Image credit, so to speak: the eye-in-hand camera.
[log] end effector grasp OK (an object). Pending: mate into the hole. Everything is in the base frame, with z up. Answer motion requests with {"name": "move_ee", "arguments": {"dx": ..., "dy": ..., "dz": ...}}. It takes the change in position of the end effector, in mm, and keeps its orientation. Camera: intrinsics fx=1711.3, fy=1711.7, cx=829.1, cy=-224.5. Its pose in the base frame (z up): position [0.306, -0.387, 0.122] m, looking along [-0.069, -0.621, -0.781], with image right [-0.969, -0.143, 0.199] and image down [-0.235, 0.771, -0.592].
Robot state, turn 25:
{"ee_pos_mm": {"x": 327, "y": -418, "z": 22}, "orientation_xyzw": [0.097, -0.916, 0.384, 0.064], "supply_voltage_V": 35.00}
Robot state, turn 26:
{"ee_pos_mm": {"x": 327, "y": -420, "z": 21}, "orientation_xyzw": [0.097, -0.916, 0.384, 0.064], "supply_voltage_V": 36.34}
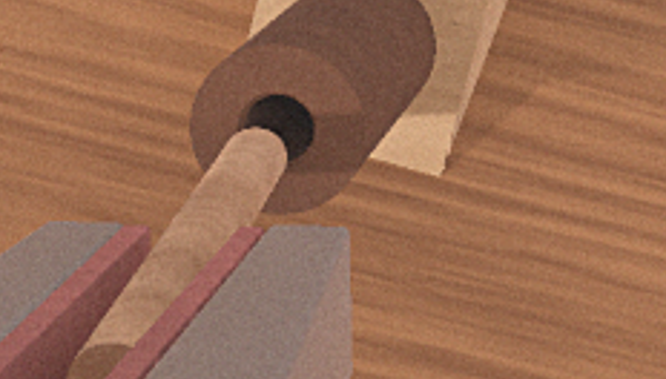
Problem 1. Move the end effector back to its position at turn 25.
{"name": "move_ee", "arguments": {"dx": 0, "dy": 2, "dz": 1}}
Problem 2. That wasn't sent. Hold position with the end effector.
{"name": "move_ee", "arguments": {"dx": 0, "dy": 0, "dz": 0}}
